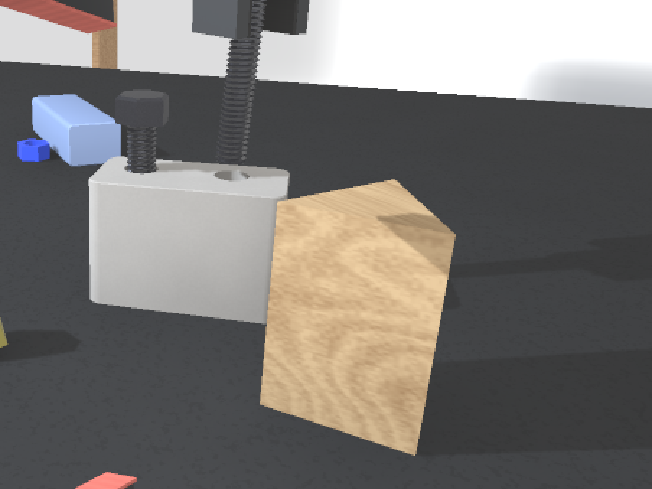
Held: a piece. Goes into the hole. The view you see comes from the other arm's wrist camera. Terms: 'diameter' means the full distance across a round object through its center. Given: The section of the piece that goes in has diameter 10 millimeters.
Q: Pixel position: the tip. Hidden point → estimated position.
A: [230, 160]

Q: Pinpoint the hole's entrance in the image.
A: [231, 175]

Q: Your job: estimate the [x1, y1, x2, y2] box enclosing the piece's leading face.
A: [215, 156, 245, 165]

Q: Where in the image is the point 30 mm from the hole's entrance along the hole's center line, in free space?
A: [237, 82]

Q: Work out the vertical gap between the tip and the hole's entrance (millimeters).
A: 4.8 mm

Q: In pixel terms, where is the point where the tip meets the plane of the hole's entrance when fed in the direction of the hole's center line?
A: [229, 174]

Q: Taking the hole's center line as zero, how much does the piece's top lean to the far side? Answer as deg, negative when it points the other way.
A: -1
